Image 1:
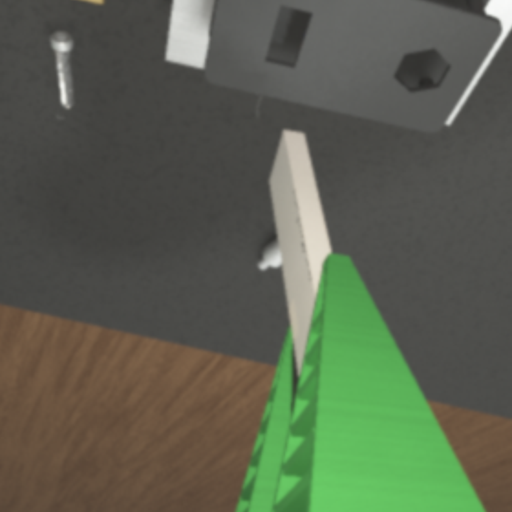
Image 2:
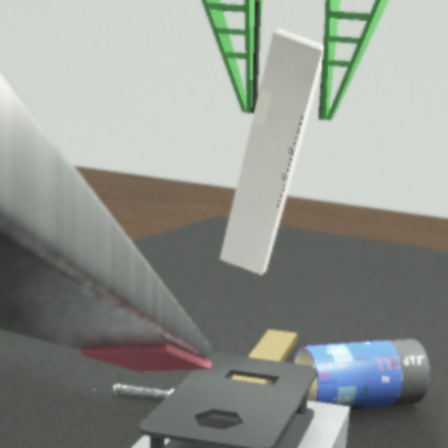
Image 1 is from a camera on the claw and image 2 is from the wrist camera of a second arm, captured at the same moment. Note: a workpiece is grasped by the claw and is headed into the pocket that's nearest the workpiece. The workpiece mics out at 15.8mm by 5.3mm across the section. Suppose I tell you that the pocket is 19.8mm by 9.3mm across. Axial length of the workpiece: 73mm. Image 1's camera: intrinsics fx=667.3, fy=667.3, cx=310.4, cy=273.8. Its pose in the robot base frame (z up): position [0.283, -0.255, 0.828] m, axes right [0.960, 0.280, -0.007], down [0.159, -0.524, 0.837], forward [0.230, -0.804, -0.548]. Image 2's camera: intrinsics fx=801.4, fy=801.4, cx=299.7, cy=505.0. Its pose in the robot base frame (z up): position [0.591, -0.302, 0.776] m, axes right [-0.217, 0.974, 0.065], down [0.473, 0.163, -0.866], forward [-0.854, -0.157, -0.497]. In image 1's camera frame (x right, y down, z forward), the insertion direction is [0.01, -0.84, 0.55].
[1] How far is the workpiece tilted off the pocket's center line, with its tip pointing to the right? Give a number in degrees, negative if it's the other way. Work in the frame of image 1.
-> -7

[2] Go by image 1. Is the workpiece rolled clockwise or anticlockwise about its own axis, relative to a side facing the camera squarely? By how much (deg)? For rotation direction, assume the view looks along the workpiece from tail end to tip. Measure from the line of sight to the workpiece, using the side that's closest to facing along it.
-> Clockwise, 23°

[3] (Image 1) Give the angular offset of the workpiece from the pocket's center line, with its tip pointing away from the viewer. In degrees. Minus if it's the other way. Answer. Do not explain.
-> 13

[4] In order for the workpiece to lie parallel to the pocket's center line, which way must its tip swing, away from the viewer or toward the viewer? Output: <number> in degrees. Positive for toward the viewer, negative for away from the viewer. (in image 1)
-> 13

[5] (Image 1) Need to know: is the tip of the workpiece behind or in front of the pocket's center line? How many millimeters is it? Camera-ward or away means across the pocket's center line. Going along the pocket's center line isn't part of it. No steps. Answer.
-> Behind, 5 mm

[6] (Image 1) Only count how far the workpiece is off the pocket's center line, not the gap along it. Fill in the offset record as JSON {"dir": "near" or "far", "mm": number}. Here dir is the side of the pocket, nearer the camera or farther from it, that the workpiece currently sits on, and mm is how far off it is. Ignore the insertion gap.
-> {"dir": "far", "mm": 5}
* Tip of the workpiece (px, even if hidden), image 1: (286, 156)
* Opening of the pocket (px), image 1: (287, 38)
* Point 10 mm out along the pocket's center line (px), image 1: (287, 61)
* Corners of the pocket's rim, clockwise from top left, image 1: (280, 4), (313, 13), (294, 68), (264, 61)
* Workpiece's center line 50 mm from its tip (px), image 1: (311, 294)
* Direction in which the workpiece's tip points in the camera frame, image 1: [-0.13, -0.70, 0.71]
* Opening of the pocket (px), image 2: (252, 377)
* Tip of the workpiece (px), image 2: (242, 266)
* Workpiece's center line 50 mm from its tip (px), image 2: (279, 119)
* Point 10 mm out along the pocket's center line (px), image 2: (253, 351)
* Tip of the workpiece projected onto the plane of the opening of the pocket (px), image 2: (239, 377)
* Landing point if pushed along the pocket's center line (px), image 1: (289, 51)
